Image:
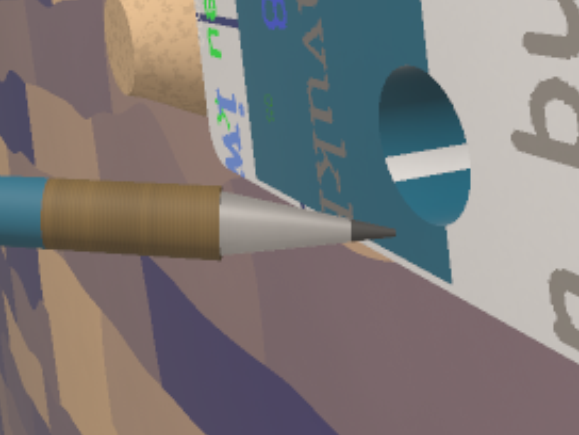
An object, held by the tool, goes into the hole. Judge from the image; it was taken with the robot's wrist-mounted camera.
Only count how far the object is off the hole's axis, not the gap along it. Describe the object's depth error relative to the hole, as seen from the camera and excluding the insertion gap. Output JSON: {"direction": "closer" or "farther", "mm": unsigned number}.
{"direction": "farther", "mm": 5.4}
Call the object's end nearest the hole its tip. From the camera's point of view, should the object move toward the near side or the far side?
Toward the near side.
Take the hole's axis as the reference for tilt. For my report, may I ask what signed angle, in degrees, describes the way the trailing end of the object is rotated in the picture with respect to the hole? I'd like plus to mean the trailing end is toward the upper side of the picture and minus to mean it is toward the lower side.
+13°
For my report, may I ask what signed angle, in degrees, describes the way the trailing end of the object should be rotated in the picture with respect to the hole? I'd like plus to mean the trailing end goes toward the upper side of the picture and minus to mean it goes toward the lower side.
-13°
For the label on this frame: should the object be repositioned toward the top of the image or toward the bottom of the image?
Top
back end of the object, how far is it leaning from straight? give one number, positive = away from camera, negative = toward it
+22°
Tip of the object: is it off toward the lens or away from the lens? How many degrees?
Toward the lens, 22°
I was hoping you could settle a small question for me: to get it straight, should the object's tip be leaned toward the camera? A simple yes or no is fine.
No
